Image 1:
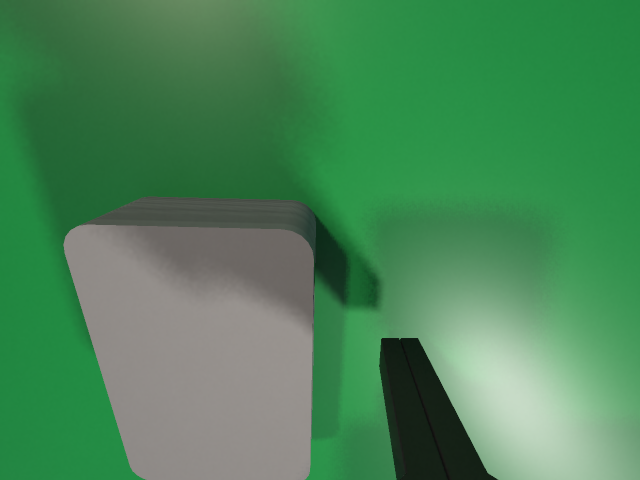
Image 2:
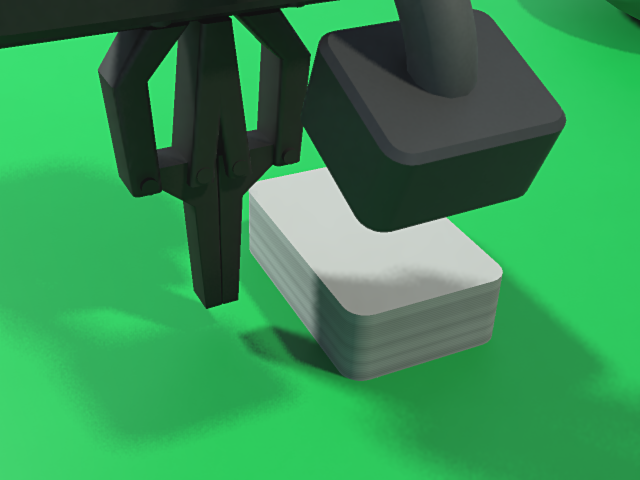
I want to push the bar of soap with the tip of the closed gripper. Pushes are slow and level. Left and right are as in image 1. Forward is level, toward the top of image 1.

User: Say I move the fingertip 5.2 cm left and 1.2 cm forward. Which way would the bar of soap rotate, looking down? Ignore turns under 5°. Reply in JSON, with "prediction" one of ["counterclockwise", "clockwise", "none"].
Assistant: {"prediction": "counterclockwise"}
